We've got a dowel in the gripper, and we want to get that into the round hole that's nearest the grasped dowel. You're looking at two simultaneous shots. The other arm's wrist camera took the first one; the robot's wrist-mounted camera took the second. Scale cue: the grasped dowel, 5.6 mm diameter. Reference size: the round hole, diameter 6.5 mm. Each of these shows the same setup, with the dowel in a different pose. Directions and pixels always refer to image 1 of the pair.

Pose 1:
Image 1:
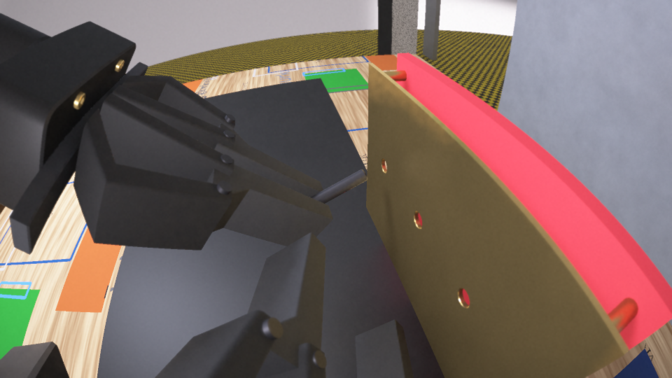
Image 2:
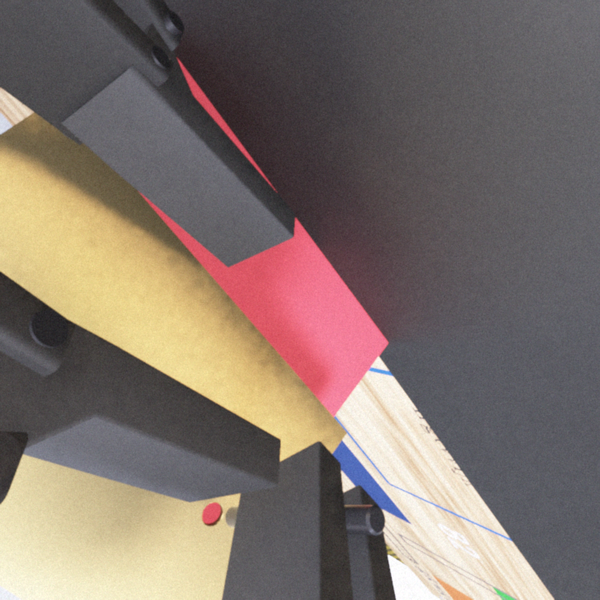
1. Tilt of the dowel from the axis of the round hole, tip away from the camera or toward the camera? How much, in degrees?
toward, 6°
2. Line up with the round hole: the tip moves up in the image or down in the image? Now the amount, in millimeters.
up, 2.1 mm
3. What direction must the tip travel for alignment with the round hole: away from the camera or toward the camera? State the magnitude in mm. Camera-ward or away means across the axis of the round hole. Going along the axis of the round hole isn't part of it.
toward, 1.8 mm
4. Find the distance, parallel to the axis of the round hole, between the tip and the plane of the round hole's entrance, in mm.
9.0 mm

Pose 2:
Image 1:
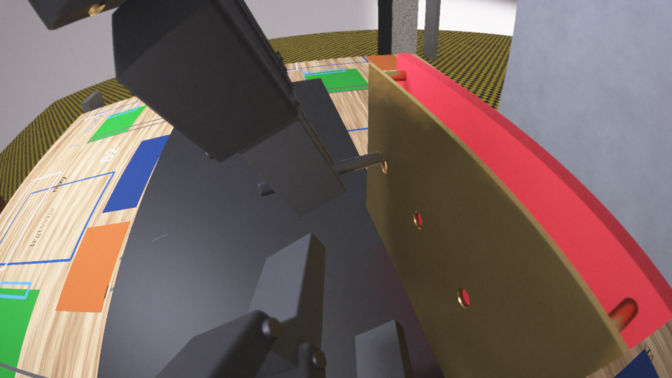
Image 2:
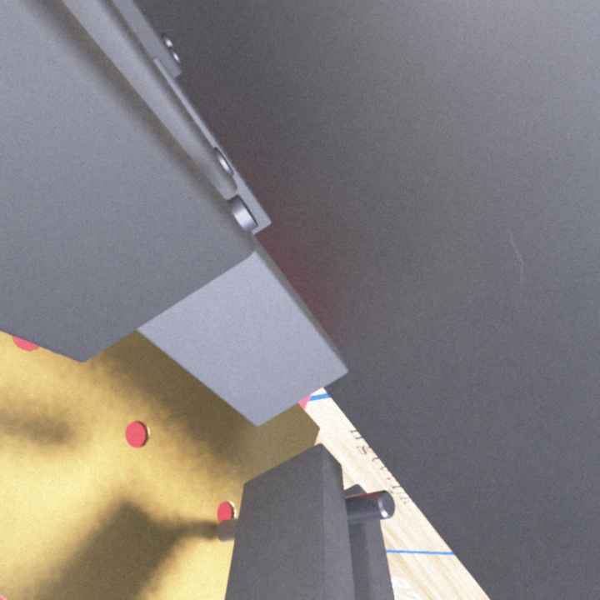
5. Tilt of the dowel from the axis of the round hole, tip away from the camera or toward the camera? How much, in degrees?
away, 2°
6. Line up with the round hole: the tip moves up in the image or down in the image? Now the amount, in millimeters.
down, 4.1 mm
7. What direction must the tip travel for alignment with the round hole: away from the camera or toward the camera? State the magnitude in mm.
away, 3.3 mm
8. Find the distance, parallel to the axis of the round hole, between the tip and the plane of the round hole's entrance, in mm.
2.1 mm

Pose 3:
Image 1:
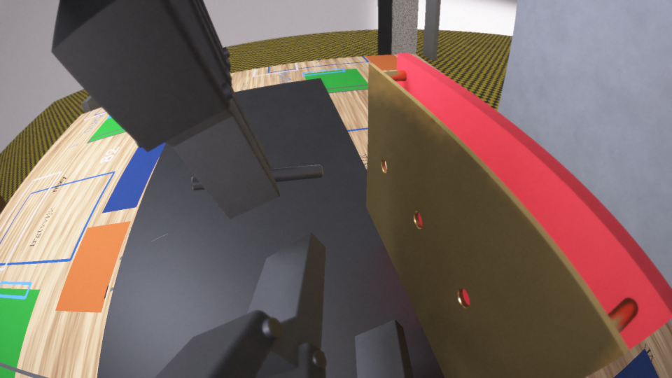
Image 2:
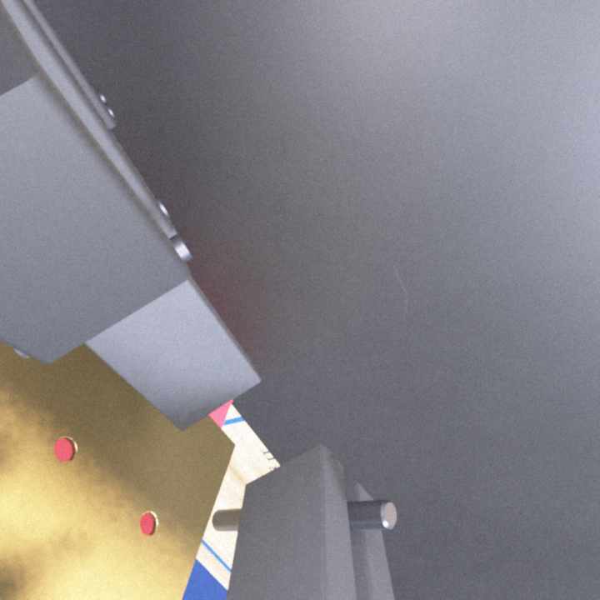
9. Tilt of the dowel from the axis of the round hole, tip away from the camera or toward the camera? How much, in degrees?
away, 11°
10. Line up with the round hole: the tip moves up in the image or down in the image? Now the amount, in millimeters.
down, 2.9 mm
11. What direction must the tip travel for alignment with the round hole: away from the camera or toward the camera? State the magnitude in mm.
away, 2.7 mm
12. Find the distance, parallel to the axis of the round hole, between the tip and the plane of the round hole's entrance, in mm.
28.7 mm

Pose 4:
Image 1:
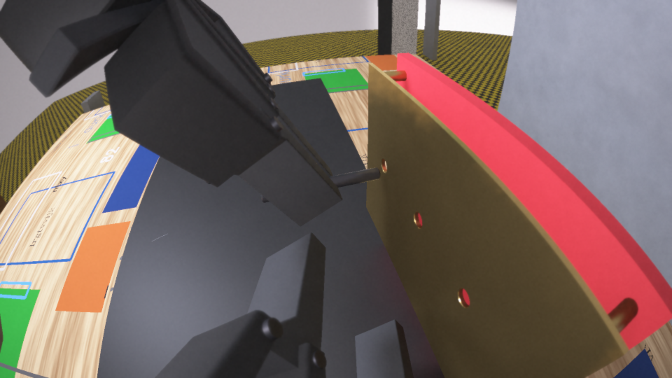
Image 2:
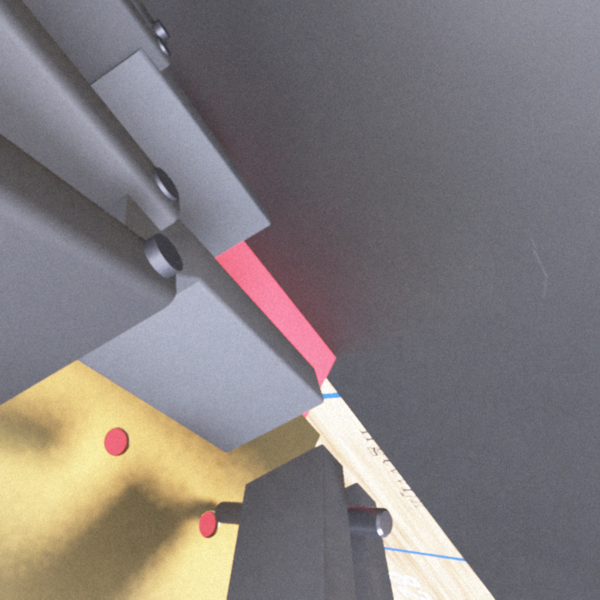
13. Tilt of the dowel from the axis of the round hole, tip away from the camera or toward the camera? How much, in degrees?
0°
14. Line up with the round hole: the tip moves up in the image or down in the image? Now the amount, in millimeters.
up, 2.8 mm
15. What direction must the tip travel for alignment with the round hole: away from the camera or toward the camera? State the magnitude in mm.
toward, 2.4 mm
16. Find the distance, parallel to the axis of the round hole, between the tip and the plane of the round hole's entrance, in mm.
2.4 mm
